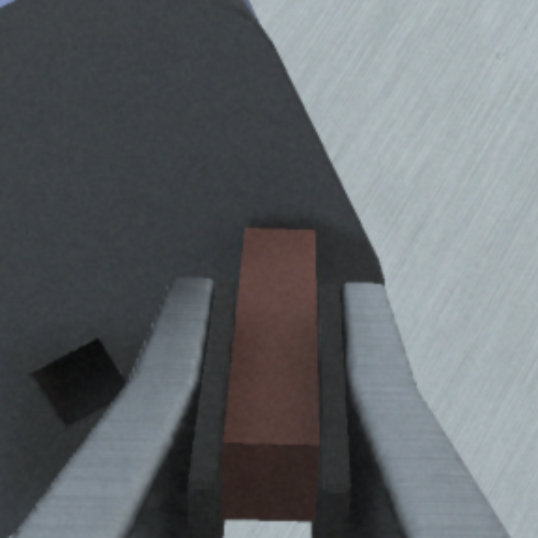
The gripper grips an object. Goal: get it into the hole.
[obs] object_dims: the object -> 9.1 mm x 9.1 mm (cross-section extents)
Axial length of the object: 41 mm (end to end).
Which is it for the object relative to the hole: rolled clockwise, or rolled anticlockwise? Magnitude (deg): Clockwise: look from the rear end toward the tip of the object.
27° clockwise
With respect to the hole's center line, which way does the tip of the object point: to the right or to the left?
right
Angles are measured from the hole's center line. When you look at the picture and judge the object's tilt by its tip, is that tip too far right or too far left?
The tip is too far right.
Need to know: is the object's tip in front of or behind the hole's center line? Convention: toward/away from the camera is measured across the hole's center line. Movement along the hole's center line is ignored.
in front
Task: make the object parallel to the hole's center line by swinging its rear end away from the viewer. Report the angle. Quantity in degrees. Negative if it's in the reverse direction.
-1
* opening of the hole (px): (82, 384)
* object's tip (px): (278, 259)
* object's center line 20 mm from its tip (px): (275, 351)
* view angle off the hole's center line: 32°
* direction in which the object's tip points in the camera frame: [-0.02, -0.34, 0.94]
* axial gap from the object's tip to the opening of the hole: 0.0014 m
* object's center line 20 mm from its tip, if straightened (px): (313, 339)
